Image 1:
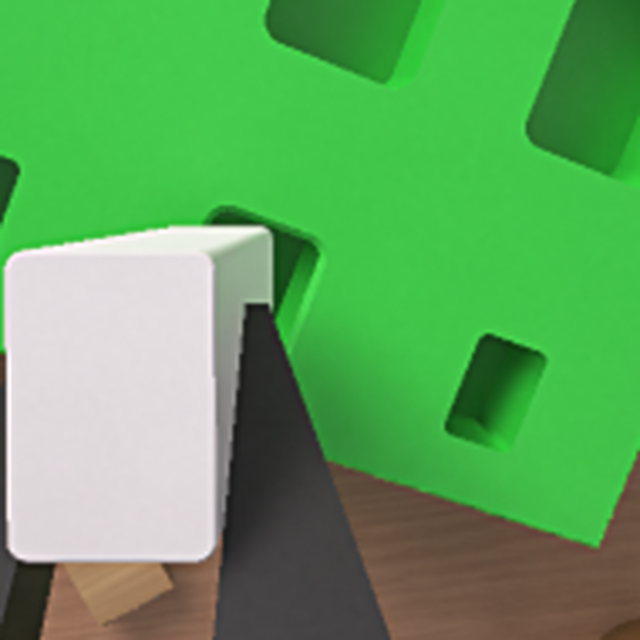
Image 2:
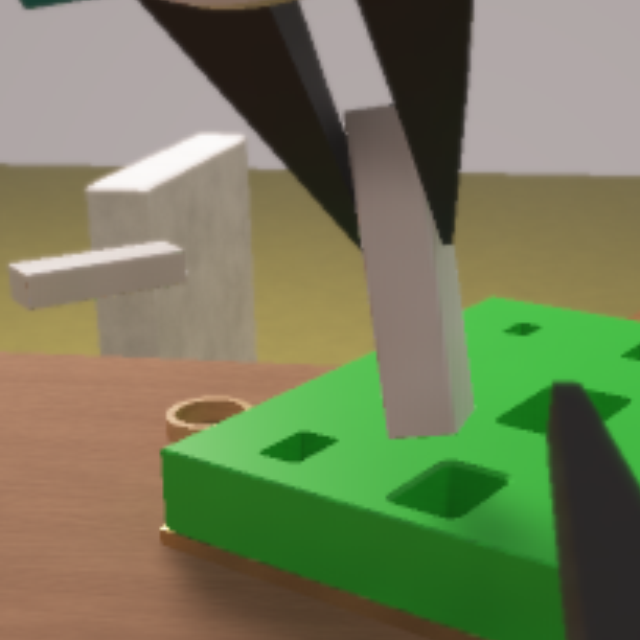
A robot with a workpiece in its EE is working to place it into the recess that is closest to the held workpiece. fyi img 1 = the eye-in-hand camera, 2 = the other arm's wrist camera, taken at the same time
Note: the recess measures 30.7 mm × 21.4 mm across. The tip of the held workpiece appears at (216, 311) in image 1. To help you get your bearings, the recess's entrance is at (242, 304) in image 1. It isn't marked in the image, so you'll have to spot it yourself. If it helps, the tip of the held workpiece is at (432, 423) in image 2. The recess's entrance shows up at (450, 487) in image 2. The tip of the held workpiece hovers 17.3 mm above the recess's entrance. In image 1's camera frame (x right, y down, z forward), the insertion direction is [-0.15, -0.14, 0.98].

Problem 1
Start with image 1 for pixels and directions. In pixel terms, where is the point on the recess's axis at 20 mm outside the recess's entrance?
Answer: (250, 328)
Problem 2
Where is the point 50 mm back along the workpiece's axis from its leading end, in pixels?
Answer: (171, 352)
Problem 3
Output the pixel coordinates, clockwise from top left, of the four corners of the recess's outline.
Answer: (217, 207), (325, 247), (266, 398), (158, 361)
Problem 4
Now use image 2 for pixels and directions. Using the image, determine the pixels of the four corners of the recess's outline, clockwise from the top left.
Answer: (386, 498), (447, 459), (512, 476), (454, 518)
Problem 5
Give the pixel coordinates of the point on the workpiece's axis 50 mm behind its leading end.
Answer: (408, 241)
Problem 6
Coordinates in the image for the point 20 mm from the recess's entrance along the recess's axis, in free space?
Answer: (450, 419)
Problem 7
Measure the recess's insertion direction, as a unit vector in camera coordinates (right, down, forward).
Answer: [0.01, 0.96, 0.28]
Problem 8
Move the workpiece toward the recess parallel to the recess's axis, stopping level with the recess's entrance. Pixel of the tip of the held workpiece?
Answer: (432, 481)
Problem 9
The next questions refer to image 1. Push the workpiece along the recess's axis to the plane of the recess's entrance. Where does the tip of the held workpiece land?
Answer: (212, 291)
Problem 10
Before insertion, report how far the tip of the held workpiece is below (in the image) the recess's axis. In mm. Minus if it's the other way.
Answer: -2.6
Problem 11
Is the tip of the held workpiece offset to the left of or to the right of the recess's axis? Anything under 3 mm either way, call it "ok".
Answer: left
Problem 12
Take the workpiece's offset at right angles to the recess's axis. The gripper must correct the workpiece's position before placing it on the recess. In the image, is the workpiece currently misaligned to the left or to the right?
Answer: To the left
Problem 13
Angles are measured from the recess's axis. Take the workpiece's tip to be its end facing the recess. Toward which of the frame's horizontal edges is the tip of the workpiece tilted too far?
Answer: Toward the bottom edge
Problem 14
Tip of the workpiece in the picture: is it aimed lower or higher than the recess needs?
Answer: lower
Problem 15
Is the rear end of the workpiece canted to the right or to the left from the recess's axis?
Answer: left
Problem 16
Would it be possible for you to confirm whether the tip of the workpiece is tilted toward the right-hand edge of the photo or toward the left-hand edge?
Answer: It is tilted toward the right-hand edge.
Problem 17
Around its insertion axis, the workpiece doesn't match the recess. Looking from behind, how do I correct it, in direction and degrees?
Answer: Clockwise by 21°
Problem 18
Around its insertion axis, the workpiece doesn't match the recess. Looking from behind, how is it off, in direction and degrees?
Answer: Counter-clockwise by 21°
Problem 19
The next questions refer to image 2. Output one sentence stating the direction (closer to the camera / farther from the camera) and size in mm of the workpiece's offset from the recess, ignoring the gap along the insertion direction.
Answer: The workpiece is 3.6 mm farther from the camera.
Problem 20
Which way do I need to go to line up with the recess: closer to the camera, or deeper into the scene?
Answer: Closer to the camera.
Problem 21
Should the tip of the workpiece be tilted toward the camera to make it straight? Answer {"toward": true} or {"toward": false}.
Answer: {"toward": false}
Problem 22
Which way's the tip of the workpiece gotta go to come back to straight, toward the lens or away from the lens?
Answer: Away
